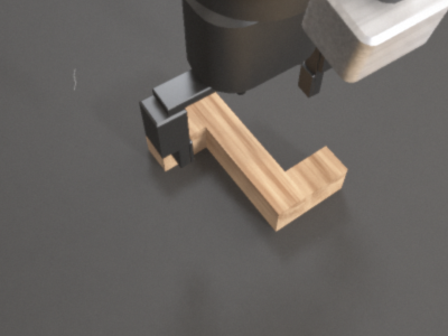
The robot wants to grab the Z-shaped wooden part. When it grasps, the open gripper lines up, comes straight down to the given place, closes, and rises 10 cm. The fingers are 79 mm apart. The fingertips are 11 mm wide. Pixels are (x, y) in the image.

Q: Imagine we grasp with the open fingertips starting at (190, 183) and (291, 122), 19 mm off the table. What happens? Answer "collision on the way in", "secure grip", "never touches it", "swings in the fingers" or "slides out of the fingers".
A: secure grip
